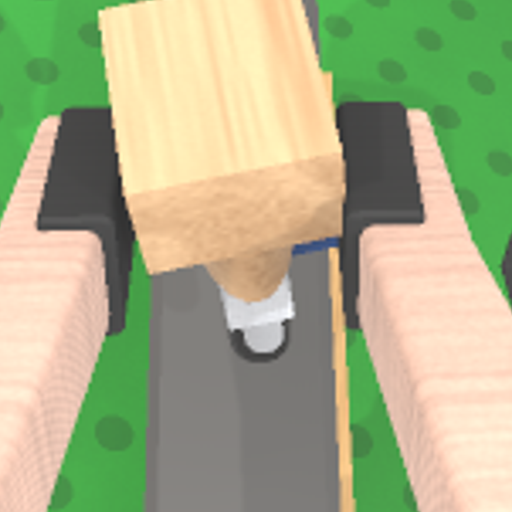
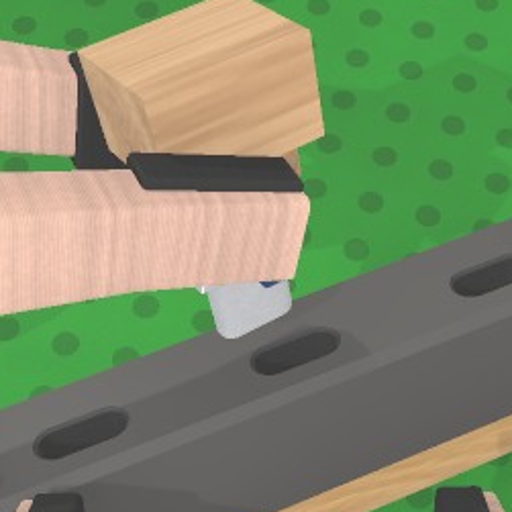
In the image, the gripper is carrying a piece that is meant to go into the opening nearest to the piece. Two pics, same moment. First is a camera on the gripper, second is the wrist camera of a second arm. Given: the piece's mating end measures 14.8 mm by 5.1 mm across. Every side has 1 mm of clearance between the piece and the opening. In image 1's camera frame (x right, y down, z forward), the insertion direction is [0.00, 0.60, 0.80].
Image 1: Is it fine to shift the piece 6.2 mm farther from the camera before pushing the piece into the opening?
No. Tilt the piece's back end 4° right, pivoting on its tip. Turn it 10° clockwise, as seen from its back end. Then make that move, and push it straight in.
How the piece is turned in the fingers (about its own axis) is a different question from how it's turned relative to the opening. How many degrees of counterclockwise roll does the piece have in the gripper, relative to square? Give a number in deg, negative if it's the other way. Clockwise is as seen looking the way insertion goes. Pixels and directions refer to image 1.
+10
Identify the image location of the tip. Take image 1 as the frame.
(258, 307)
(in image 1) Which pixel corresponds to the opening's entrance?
(259, 307)
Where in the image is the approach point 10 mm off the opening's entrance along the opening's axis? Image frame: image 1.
(256, 269)
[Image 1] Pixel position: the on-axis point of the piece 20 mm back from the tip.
(241, 223)
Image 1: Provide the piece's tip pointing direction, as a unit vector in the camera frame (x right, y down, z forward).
[0.06, 0.59, 0.80]
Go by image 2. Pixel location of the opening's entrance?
(295, 350)
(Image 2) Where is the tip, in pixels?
(255, 318)
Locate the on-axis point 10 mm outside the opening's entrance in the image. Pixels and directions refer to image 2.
(287, 308)
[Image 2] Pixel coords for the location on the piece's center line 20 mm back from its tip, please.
(232, 218)
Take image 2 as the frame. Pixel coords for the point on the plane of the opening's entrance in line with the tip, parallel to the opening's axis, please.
(265, 362)
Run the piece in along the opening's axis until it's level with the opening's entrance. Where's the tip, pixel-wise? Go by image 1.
(261, 345)
